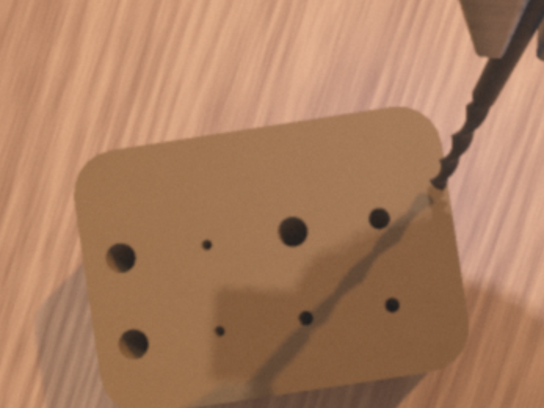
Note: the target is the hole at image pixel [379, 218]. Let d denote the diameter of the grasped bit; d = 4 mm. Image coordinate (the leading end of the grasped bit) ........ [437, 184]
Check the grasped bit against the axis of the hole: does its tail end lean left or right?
Right
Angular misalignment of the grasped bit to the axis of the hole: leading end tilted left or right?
Left
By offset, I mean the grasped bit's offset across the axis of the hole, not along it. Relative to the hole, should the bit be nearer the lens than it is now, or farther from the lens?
Nearer
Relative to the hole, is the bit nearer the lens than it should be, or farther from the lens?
Farther
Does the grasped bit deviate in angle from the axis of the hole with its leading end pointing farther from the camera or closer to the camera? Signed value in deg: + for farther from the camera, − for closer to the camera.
-5
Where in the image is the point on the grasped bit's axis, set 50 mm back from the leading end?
[519, 28]
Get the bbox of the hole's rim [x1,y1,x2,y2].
[368, 207, 390, 229]
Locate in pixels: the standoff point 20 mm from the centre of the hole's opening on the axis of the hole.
[379, 189]
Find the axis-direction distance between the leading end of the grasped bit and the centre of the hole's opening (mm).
2.5 mm
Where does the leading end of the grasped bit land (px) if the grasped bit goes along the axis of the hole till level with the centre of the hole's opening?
[436, 188]
